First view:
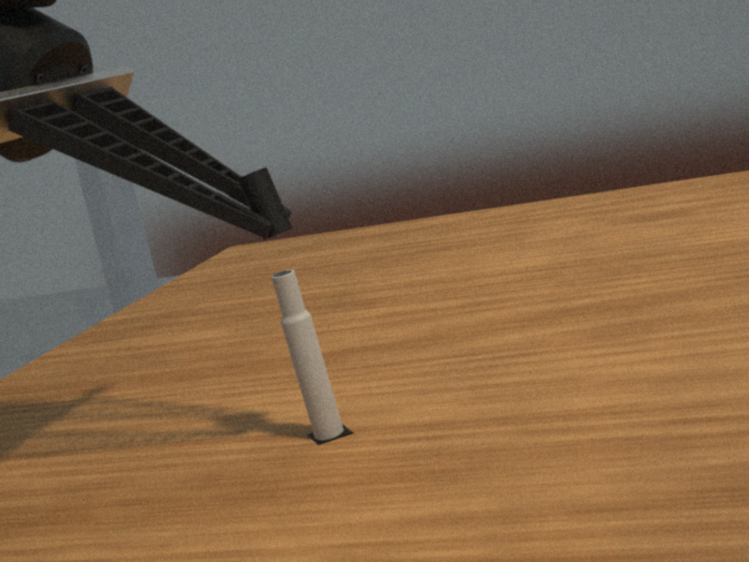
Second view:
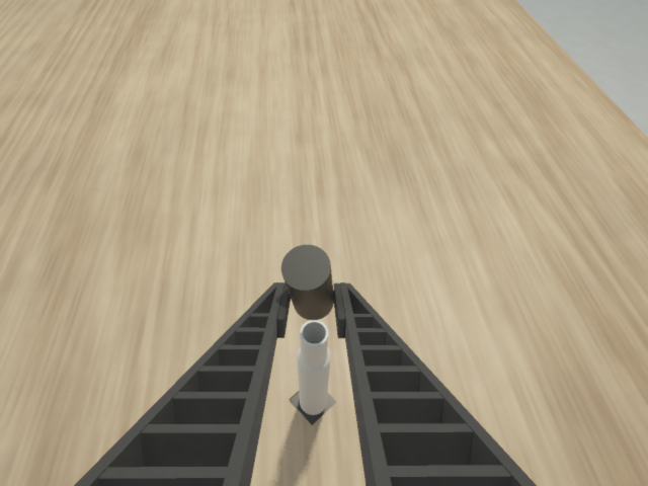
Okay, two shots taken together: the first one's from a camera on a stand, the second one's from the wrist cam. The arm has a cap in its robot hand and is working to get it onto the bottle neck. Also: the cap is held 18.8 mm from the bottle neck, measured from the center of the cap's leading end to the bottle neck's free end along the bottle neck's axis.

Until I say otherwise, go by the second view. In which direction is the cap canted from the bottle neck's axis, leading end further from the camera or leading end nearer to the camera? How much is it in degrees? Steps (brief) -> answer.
If it were straight, the cap would be seen about 30° from end-on
It's seen about 20° from end-on
Its rear end leans 30 - 20 = 10° nearer to the camera, so its leading end points further from the camera
Answer: Further, 10°
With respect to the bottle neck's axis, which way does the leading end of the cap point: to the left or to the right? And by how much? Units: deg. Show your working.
Leading end at (313, 300)
30 mm back along its center line: (306, 267)
If it were straight, that would be at (314, 251)
The difference has a component of 7.8 px to the left
At about 3.35 px/mm, that's 7.8 / 3.35 = 2.3 mm
Its rear end leans asin(2.3 / 30) = 4° that way, so its leading end points to the right
Answer: Right, 4°
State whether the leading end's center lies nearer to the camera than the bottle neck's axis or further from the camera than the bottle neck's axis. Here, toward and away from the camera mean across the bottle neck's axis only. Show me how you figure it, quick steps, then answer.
The second view: leading end at (313, 300), bottle neck at (314, 332)
The first view: leading end at (278, 234), bottle neck at (282, 273)
Let g be the gap along the axis, d the offset away from the second view's camera, and s the offset to the right in the second view
s ≈ -0.3 mm
In the second view it looks 11.2 mm out along the axis: 0.43 g + 0.9 d = 11.2
In the first view it looks 18.1 mm out along the axis: 0.98 g - 0.1 d - 0.18 s = 18.1
Solving: g = 18.8 mm, d = 3.5 mm
Answer: Further
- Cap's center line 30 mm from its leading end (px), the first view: (252, 174)
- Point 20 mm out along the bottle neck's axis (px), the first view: (270, 233)
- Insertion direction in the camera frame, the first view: [0.25, 0.94, 0.24]
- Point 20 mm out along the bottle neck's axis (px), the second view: (314, 307)
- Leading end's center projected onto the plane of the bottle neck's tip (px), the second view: (313, 324)
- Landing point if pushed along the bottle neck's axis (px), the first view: (289, 272)
